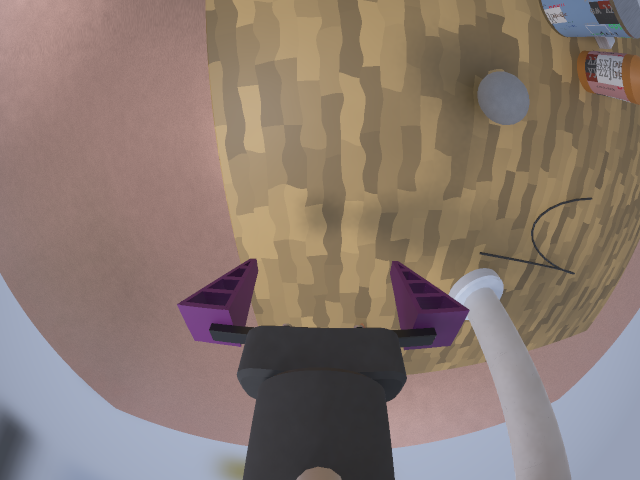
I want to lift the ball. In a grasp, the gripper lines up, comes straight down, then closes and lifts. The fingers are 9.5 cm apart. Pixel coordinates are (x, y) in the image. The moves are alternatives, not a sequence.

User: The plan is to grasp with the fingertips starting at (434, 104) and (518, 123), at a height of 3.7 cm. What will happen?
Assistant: A finger hits the ball on the way in.

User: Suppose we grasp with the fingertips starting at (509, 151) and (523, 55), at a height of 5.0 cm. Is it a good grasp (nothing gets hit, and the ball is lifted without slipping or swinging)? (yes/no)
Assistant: no

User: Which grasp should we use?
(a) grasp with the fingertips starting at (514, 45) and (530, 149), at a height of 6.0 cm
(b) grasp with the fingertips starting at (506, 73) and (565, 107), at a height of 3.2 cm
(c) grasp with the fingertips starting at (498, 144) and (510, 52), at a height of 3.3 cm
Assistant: (c)
